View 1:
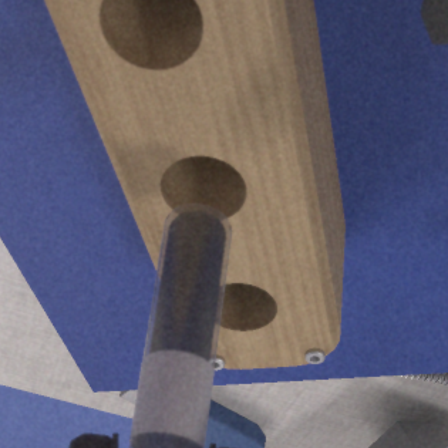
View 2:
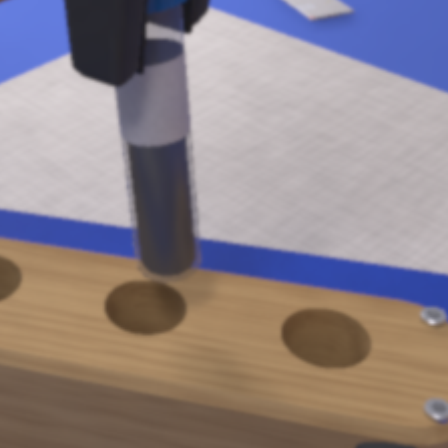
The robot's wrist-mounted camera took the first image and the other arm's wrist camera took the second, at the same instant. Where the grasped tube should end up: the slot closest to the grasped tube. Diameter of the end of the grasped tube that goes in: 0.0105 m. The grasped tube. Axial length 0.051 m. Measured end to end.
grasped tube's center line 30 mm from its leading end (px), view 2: (152, 98)
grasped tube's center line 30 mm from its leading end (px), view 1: (173, 400)
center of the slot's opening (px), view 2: (145, 306)

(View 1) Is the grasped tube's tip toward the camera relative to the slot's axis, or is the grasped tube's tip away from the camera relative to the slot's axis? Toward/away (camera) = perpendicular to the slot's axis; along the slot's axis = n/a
toward

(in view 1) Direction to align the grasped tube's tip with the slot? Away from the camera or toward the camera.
away

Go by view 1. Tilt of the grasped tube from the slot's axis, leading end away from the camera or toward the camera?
toward
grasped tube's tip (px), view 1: (198, 223)
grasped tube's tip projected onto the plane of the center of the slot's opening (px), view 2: (166, 316)
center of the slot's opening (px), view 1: (203, 190)
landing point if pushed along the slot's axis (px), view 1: (206, 170)
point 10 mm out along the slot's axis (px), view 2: (146, 261)
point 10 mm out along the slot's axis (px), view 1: (196, 237)
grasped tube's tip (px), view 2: (169, 265)
